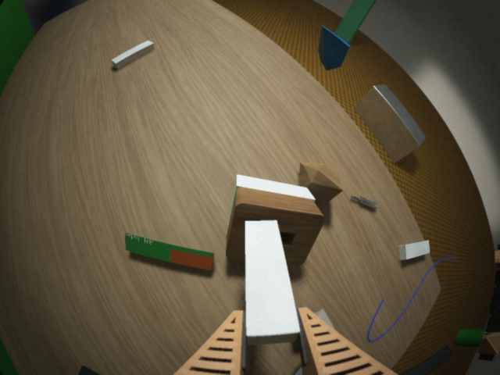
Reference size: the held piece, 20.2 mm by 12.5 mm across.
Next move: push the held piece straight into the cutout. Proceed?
No. Swing the held piece's rear end 2 degrees right, pivoting on its tip. Roll it 13 degrees clockwise, as seen from its rear end. Move the held piece 11.6 mm right and 19.3 mm to the far side. Then guide it straight in.

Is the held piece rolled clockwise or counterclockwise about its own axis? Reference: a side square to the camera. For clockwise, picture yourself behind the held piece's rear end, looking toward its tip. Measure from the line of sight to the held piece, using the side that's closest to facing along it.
clockwise

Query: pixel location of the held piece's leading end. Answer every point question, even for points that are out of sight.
[260, 228]

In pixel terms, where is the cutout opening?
[280, 238]

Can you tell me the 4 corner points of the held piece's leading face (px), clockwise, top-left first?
[245, 220], [276, 220], [275, 234], [245, 235]

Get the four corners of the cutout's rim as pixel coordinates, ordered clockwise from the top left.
[269, 230], [295, 233], [290, 246], [265, 243]

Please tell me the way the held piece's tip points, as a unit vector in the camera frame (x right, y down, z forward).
[-0.04, -0.45, 0.89]

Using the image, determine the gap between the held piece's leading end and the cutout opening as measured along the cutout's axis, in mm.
6.7

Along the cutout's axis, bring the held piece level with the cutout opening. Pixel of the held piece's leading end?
[259, 222]

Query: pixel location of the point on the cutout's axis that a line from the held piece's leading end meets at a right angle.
[282, 244]
